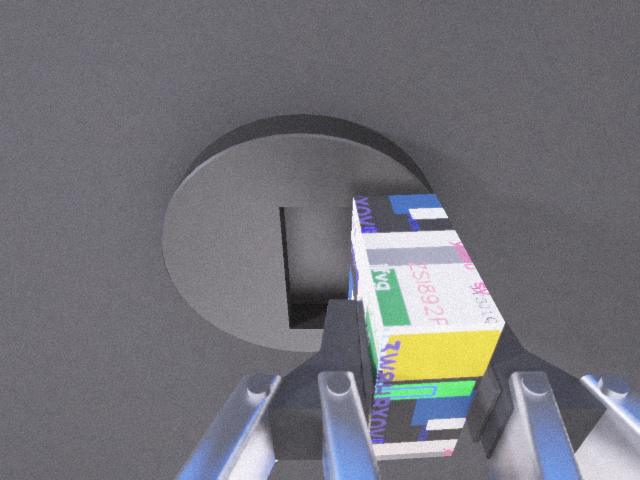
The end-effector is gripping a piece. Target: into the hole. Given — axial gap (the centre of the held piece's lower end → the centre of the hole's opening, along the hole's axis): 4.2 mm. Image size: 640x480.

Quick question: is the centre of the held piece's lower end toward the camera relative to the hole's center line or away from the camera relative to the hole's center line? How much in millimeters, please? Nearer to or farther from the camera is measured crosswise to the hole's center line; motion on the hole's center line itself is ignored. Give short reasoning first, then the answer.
Leading end at [385, 267], hole at [323, 275]
Gap along the axis ≈ 4.2 mm
Pushed straight in, it lands at [384, 258]
Its miss has a component of 12.9 px toward the camera
Scale that way ≈ 2.28 px/mm
Offset = 12.9 / 2.28 = 5.7 mm
Final answer: toward, 5.7 mm
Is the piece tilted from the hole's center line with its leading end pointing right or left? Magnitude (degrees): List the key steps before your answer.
Leading end at [385, 267]
30 mm back along its center line: [407, 345]
If it were straight, that would be at [399, 347]
The difference has a component of 7.6 px right
At about 4.02 px/mm, that's 7.6 / 4.02 = 1.9 mm
Its rear end leans asin(1.9 / 30) = 4° that way, so its leading end points left
Final answer: left, 4°
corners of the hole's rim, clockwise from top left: [279, 207], [367, 207], [357, 328], [289, 328]
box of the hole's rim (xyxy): [279, 207, 367, 328]
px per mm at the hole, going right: 3.0
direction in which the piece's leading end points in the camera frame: [-0.06, -0.61, 0.79]
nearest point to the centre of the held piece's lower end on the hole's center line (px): [323, 285]
